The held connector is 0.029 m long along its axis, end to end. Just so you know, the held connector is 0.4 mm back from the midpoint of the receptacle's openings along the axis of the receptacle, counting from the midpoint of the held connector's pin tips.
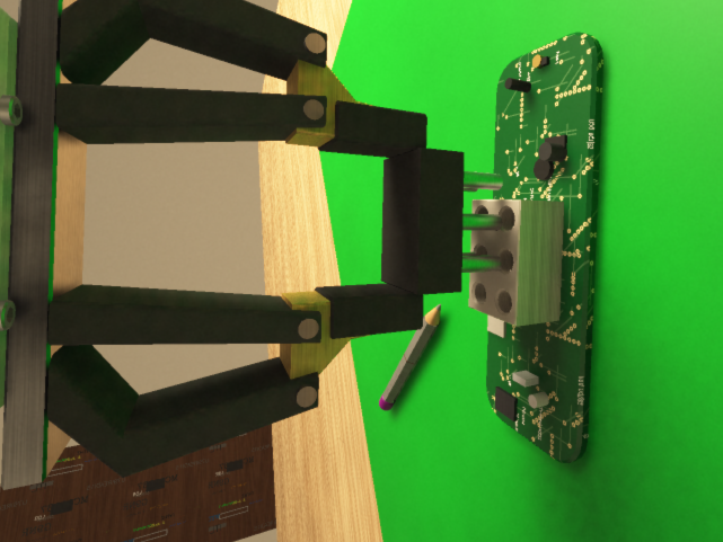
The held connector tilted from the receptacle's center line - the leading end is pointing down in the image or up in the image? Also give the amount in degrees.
Down, 1 deg
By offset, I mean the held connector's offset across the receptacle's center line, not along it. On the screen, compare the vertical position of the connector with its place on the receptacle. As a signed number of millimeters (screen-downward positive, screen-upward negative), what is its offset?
-10.9 mm
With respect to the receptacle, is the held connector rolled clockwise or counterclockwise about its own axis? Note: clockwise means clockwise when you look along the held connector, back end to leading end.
Counterclockwise
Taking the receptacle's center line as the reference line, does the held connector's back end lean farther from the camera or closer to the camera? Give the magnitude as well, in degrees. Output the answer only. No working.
Farther, 1 deg
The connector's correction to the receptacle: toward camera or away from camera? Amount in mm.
Toward camera, 2.3 mm.
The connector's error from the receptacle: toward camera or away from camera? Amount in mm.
Away from camera, 2.3 mm.
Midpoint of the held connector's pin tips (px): (485, 222)
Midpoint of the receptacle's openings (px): (491, 258)
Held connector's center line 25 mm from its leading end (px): (412, 220)
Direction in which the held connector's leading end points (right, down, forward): [0.89, 0.03, 0.45]
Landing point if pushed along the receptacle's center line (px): (486, 222)
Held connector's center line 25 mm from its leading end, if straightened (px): (412, 221)
